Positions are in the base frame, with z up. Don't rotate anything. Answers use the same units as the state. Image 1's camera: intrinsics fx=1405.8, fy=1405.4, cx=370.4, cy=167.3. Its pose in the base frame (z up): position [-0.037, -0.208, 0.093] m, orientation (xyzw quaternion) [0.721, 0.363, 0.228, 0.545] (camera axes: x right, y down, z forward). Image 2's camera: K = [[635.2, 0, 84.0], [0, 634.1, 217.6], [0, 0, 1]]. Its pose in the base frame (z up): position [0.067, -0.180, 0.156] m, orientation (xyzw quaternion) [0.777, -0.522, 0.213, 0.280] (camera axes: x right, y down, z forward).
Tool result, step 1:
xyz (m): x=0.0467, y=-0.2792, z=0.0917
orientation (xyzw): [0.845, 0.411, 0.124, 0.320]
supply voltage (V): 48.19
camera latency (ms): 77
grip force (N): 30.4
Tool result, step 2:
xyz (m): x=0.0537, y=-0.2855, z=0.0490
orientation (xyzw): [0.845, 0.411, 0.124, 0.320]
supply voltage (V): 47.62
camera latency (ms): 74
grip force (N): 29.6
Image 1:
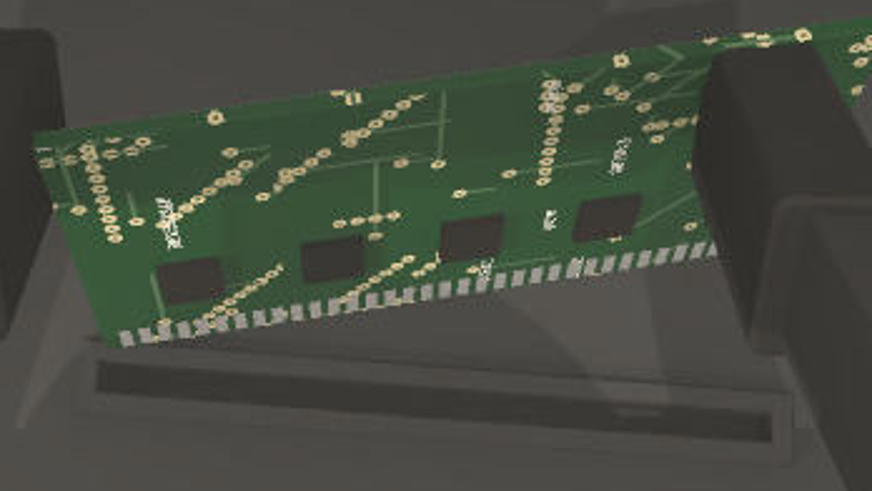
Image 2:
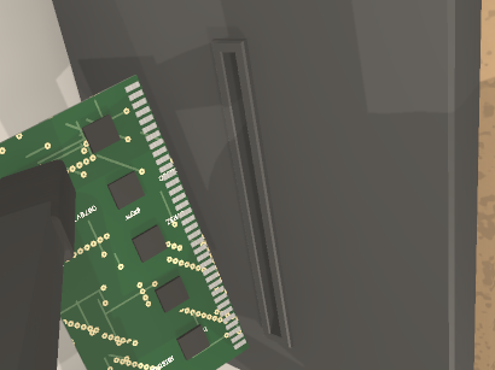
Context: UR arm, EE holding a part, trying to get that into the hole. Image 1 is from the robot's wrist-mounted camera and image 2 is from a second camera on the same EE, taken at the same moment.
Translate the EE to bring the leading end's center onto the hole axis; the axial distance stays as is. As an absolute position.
x=0.0538, y=-0.2854, z=0.0597

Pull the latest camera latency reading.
74 ms

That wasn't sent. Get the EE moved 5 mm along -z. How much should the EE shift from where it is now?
x=0.0000, y=0.0000, z=-0.0050

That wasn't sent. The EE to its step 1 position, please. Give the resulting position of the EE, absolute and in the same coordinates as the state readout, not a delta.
x=0.0467, y=-0.2792, z=0.0917
